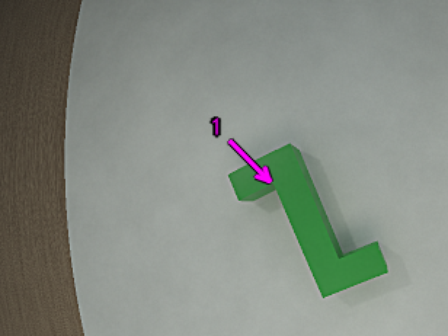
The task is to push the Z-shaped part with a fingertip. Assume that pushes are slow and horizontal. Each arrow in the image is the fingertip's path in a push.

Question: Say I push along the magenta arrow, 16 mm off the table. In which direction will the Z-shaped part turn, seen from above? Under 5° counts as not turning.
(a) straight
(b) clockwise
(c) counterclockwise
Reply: a
